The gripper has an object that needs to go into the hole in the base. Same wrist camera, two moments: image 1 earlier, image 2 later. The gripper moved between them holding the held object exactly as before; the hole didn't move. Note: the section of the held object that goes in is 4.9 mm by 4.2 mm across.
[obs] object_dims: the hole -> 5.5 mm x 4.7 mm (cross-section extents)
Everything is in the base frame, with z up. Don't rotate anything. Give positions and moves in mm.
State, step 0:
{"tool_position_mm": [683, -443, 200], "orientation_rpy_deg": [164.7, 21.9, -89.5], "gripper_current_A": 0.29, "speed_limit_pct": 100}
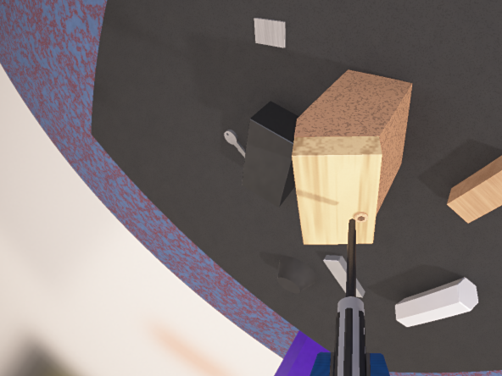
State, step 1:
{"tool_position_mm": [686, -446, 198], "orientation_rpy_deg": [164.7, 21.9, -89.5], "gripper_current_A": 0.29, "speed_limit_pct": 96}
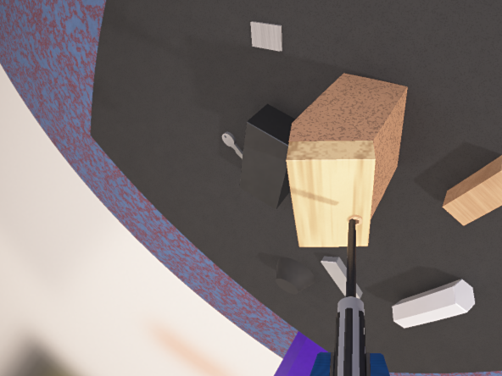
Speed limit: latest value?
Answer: 96%

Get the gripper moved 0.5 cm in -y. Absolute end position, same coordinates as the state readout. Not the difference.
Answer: [686, -451, 198]
